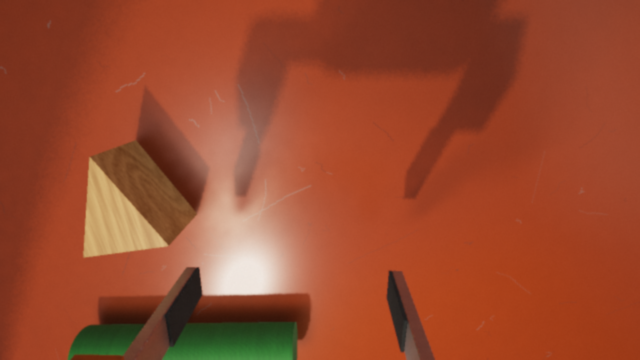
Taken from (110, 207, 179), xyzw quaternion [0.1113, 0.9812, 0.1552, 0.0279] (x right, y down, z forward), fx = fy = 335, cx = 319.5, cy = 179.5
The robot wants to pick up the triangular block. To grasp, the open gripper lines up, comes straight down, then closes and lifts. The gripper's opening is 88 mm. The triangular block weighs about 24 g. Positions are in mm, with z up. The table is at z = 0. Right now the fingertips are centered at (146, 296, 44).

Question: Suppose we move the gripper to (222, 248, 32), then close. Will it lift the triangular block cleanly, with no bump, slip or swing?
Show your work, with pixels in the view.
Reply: Open fingertips: (31, 211) and (210, 214)
Their height above the table: 32 mm
Way in: clear.
The fingers overlap it by 6 mm from their tips.
Width at the pads: 33 mm
Once gripped, the pads press on it about 25° from head-on.
Weight: about 24 g
Center of mass: (136, 206), 2 mm horizontally from the middle of where it's gripped
The pads can hold that.
Answer: Yes.

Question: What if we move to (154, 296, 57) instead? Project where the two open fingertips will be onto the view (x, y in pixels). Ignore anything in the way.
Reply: (173, 301) and (373, 305)
